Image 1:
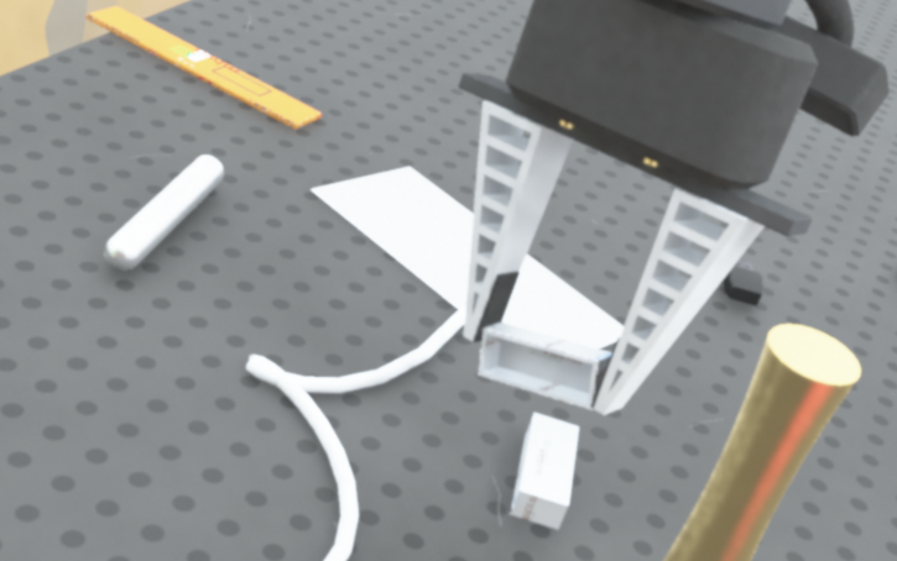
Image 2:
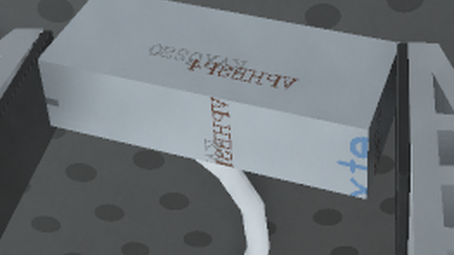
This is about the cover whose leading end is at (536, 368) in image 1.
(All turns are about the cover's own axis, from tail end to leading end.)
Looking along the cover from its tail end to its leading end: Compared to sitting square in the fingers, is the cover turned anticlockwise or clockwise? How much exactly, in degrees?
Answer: 13 deg clockwise

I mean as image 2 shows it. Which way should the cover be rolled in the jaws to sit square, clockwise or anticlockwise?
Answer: anticlockwise

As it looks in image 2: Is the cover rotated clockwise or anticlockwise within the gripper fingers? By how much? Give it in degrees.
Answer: 13 deg clockwise
